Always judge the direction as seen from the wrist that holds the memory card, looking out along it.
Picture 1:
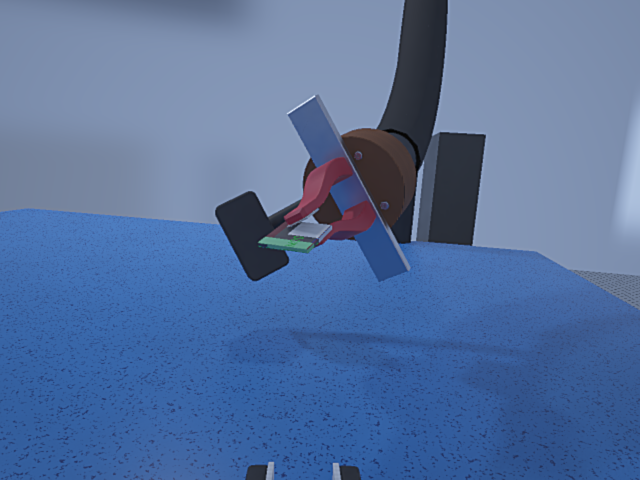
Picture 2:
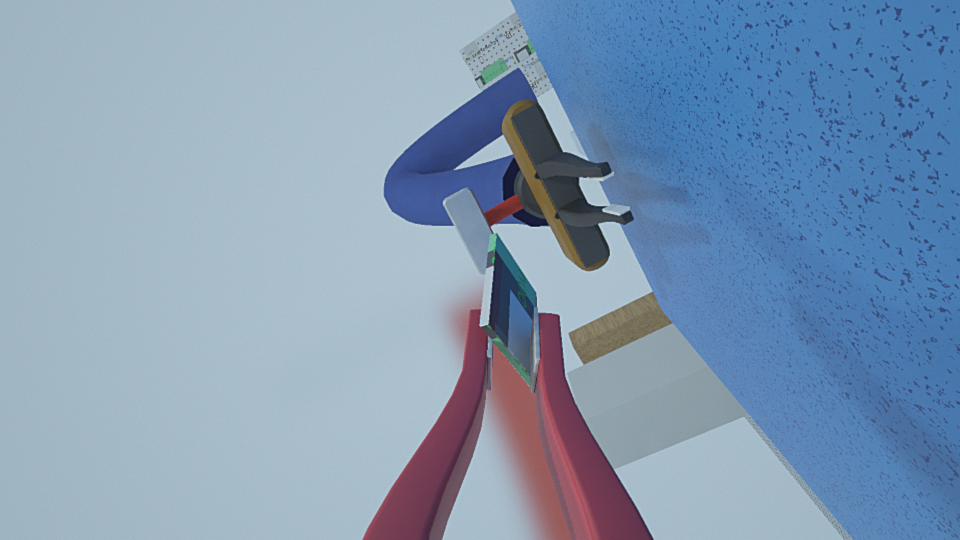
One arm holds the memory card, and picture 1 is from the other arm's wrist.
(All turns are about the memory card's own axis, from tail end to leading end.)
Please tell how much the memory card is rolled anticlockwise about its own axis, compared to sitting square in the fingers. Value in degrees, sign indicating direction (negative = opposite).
+31

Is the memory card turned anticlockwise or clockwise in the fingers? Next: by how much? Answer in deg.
Anticlockwise, 31°
